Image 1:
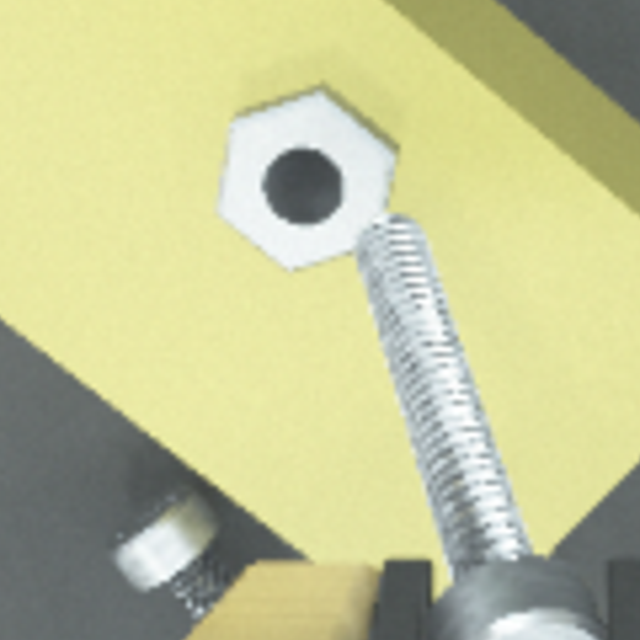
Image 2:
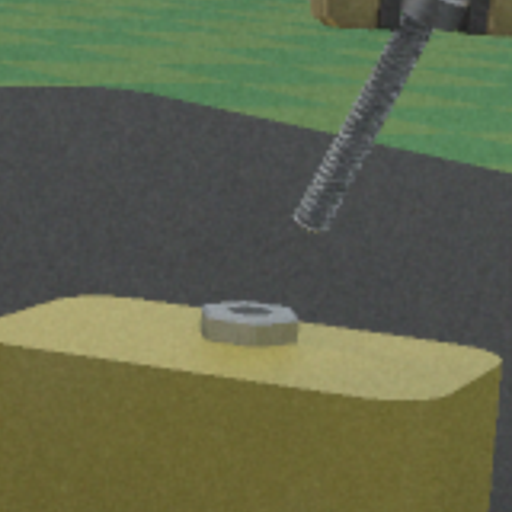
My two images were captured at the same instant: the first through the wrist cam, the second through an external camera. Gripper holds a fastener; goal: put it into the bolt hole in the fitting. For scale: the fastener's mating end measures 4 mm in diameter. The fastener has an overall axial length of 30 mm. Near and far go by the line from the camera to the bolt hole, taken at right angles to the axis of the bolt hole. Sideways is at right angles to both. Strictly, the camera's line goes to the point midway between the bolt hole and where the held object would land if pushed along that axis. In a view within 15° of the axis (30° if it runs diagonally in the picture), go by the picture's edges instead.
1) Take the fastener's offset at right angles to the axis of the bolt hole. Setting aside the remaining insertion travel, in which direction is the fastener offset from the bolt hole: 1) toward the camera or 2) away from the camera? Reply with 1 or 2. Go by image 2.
2

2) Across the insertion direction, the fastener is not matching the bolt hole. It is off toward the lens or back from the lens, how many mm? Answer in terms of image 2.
Back from the lens, 1.8 mm.

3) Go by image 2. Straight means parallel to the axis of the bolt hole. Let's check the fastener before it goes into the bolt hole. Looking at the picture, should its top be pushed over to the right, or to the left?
Left

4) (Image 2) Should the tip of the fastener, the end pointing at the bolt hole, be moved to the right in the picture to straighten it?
Yes

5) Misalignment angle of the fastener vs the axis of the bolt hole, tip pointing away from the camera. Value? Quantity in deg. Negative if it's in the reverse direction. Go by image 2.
14.7

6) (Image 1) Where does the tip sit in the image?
(388, 240)

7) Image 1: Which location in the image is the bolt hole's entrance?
(303, 187)

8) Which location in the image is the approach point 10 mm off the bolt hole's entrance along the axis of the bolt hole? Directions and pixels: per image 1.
(279, 242)

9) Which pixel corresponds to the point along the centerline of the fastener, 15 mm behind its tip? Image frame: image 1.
(450, 433)

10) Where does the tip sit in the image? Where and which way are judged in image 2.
(308, 224)

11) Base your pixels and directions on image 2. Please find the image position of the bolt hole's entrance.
(250, 310)

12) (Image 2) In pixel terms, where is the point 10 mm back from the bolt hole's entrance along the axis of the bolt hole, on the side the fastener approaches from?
(258, 216)

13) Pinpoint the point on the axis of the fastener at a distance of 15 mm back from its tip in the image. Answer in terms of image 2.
(372, 106)

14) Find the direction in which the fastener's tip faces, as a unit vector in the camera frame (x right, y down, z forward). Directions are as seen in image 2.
[-0.47, 0.86, 0.21]

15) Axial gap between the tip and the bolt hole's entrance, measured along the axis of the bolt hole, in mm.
9.2 mm

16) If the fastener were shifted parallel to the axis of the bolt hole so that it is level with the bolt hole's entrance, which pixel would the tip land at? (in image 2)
(301, 310)

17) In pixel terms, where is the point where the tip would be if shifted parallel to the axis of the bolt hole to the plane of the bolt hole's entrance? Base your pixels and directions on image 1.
(402, 189)

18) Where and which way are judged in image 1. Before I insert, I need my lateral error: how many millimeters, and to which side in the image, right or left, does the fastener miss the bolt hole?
5.4 mm, right

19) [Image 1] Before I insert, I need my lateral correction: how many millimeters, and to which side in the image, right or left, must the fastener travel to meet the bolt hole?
5.4 mm, left
